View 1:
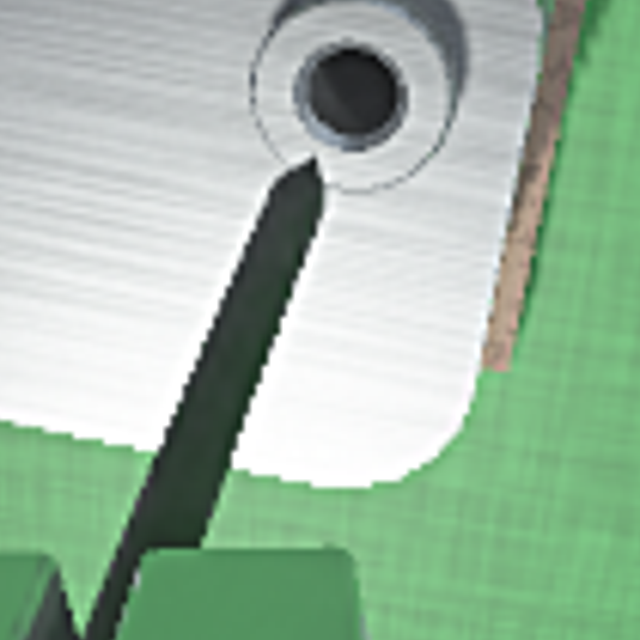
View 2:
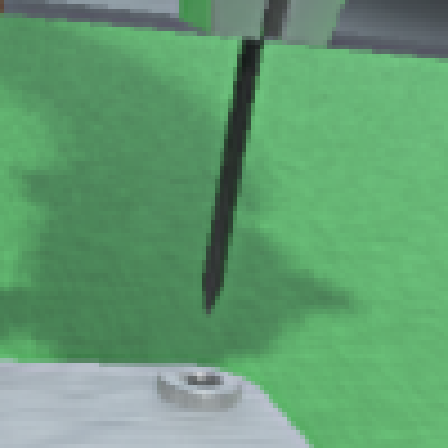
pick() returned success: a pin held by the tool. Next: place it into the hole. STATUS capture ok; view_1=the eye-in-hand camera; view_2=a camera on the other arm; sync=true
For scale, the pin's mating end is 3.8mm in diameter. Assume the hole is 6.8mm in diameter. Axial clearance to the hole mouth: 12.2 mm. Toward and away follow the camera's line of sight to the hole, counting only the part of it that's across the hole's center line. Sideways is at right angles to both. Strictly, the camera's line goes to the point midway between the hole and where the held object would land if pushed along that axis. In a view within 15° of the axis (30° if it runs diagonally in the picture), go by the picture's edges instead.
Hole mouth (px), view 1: [350, 96]
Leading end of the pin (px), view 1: [313, 160]
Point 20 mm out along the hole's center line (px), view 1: [299, 198]
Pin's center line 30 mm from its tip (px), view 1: [213, 406]
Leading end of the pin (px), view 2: [207, 314]
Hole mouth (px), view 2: [200, 379]
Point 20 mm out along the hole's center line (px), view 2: [214, 270]
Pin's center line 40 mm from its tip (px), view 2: [244, 88]
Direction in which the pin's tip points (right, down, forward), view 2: [-0.17, 0.91, 0.37]
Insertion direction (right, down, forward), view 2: [-0.13, 0.95, 0.30]
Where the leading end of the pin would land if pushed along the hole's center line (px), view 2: [198, 379]
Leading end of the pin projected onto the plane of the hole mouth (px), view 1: [343, 101]
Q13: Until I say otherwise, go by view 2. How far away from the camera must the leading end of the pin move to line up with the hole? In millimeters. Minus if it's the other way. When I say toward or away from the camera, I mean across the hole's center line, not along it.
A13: 0.6
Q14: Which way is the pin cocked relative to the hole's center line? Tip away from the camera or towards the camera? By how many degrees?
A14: Away, 5 degrees
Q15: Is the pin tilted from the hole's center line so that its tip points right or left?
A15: Left
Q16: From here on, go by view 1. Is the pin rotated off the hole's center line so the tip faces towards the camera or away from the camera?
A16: Towards
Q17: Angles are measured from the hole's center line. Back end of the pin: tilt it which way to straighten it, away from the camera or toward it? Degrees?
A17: Toward the camera, 5°
